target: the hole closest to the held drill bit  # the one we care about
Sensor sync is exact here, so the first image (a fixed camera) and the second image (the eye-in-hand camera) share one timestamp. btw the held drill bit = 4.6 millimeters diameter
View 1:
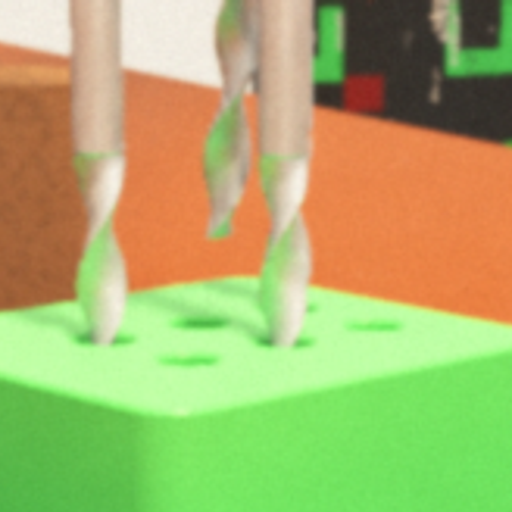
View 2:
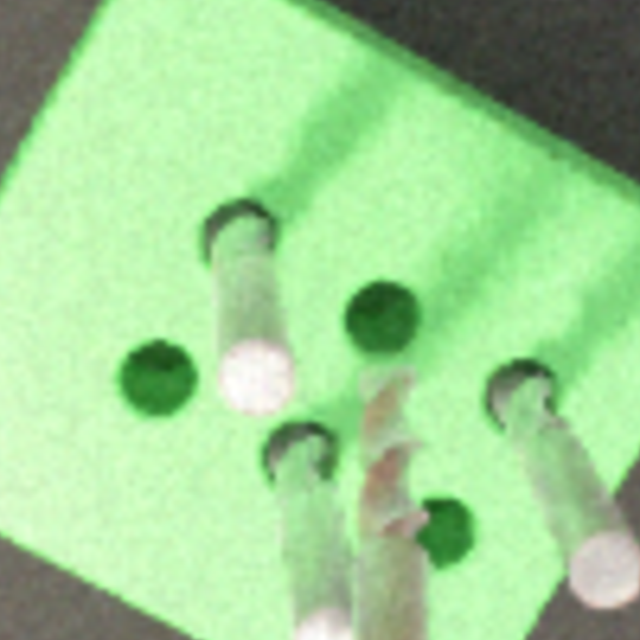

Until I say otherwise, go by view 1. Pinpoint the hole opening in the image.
(198, 322)
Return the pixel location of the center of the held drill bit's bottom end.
(219, 233)
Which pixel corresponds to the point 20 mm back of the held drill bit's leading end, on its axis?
(240, 16)
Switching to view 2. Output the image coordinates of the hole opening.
(383, 319)
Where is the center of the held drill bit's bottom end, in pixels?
(392, 377)
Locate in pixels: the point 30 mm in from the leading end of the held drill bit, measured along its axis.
(391, 564)
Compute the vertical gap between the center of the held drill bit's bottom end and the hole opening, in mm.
8.5 mm
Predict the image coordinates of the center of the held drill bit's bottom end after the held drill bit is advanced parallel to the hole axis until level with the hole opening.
(383, 349)
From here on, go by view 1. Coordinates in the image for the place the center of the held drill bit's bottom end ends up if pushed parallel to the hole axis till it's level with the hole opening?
(220, 324)
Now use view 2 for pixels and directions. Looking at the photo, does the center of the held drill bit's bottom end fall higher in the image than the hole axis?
no
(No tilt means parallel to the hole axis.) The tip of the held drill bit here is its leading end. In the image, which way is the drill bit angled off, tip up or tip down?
Tip up
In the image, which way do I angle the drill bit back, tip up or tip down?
Tip down
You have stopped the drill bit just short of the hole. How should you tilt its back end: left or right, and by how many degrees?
Right, 4°
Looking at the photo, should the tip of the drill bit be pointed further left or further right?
It should be pointed further left.
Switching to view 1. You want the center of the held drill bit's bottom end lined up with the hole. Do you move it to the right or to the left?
left
